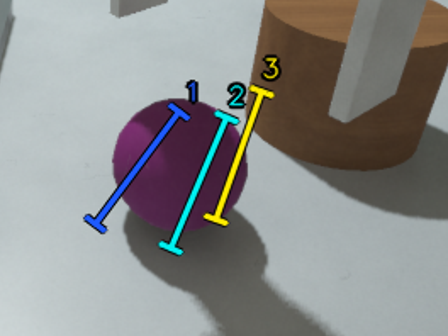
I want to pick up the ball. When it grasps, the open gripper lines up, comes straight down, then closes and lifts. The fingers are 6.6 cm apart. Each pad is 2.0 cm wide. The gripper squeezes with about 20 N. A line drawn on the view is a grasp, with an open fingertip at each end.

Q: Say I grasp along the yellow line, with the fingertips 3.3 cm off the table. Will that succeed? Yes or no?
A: No
